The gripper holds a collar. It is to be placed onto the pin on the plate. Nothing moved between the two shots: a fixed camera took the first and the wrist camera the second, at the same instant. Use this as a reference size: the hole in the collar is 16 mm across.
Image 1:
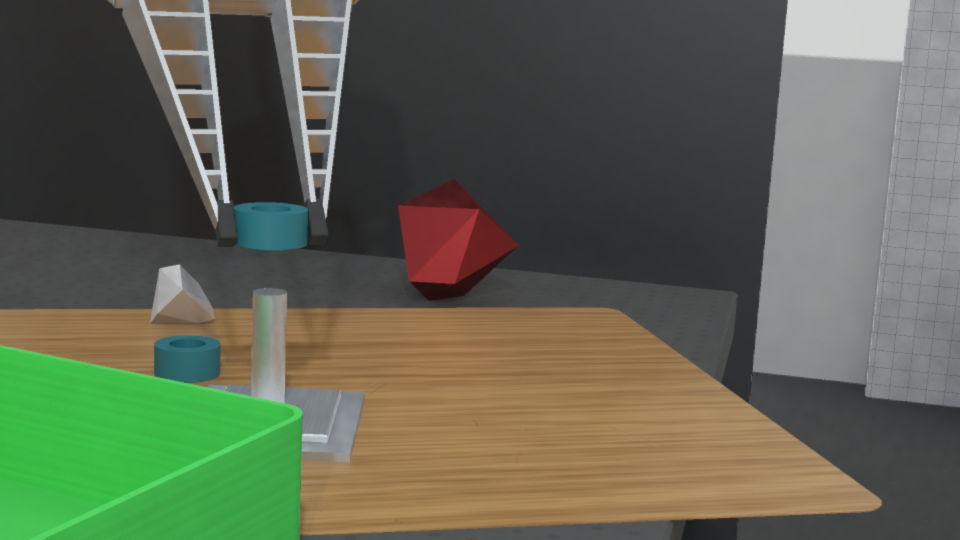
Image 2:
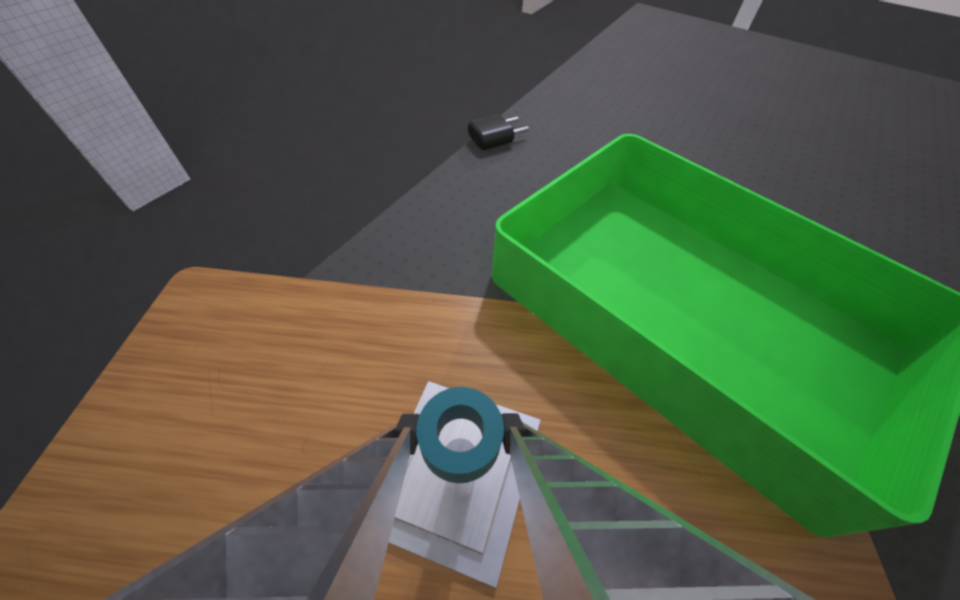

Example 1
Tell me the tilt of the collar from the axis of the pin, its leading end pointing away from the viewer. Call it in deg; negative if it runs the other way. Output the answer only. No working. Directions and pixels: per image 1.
0
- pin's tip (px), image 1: (270, 291)
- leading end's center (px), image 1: (270, 243)
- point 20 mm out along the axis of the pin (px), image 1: (271, 243)
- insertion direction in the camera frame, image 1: [-0.05, 0.98, 0.20]
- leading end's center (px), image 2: (460, 440)
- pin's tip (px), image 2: (460, 455)
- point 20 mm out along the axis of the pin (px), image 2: (459, 439)
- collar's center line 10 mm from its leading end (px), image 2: (460, 431)
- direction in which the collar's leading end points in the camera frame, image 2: [-0.03, 0.59, 0.81]
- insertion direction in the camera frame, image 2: [-0.03, 0.59, 0.81]
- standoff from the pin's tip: 19.8 mm
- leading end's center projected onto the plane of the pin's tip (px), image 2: (460, 455)
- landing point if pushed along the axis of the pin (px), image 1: (269, 291)
